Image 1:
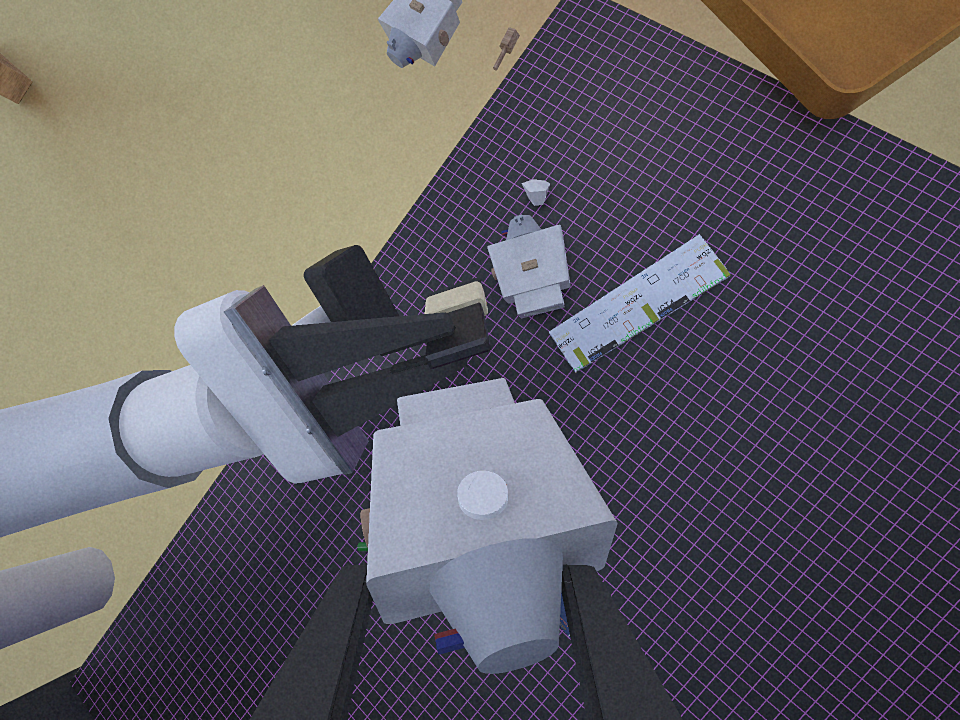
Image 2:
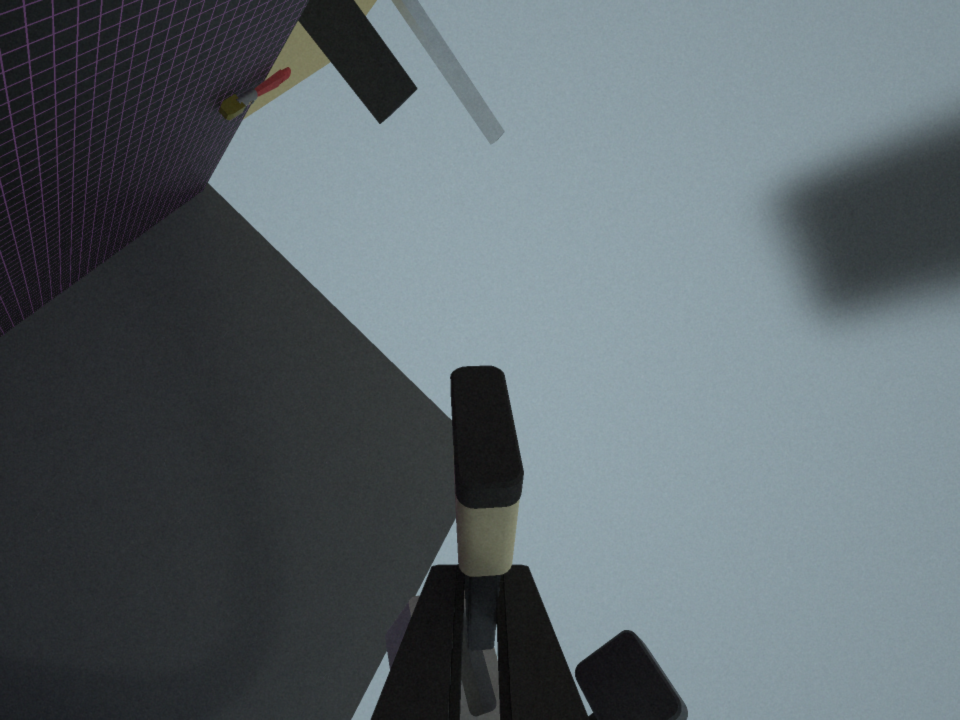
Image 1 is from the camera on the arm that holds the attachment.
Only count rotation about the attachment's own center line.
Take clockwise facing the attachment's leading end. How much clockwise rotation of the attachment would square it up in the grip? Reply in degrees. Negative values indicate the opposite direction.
-3
